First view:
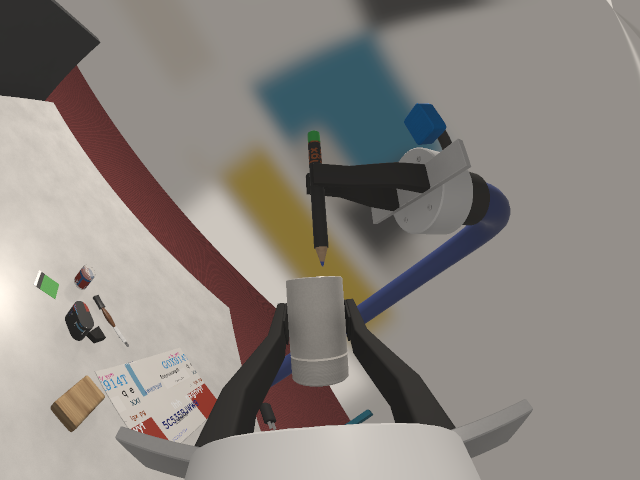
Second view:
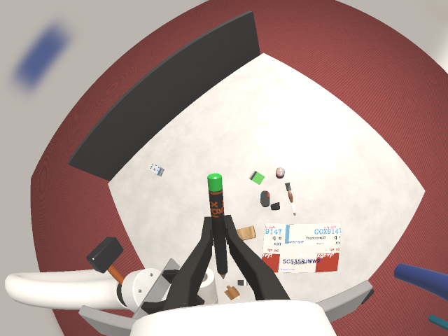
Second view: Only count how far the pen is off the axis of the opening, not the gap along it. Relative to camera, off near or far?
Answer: Near
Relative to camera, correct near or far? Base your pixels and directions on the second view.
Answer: Far
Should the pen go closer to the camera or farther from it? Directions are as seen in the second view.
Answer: Farther
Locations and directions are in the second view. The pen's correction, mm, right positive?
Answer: -23 mm
